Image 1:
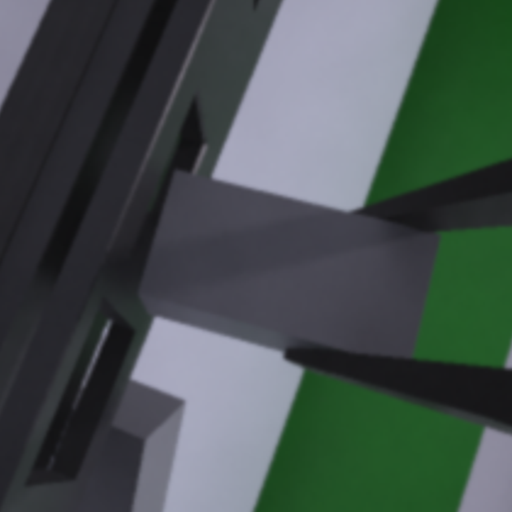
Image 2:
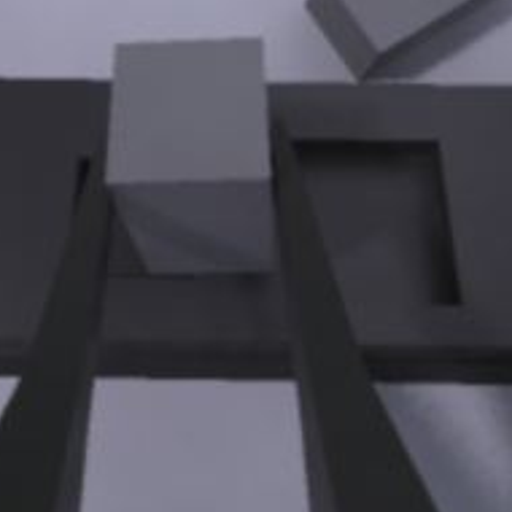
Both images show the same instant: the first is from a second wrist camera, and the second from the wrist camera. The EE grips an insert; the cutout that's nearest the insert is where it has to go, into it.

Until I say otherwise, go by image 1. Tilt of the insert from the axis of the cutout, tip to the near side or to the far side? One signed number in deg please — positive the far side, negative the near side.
-5.5

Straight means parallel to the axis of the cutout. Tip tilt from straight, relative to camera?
5.5° toward the camera.

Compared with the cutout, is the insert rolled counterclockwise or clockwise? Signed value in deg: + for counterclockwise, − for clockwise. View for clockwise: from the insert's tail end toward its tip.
0.9

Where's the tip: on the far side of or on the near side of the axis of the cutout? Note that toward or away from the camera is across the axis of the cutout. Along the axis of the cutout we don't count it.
Near side

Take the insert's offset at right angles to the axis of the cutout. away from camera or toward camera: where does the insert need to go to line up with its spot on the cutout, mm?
away from camera, 5.0 mm

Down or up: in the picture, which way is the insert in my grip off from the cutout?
down

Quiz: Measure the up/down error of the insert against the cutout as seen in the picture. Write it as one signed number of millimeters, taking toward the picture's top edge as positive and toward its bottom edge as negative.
-16.1 mm

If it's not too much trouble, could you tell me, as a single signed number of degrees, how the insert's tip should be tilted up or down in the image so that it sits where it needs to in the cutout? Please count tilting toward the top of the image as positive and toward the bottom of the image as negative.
+3.9°

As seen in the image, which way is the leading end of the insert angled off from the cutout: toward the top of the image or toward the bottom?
bottom
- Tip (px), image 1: (161, 247)
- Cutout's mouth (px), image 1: (180, 173)
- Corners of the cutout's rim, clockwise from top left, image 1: (197, 90), (206, 145), (165, 245), (149, 206)
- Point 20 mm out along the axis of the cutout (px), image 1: (270, 201)
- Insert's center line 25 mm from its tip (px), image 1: (279, 278)
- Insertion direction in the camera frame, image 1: [-0.91, -0.33, 0.25]
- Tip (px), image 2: (210, 213)
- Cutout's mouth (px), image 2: (133, 213)
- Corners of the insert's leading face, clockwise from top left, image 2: (154, 160), (266, 156), (272, 271), (150, 273)
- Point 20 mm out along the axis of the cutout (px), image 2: (126, 186)
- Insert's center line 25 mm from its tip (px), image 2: (200, 168)
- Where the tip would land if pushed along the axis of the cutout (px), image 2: (210, 215)
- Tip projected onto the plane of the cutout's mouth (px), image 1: (151, 243)
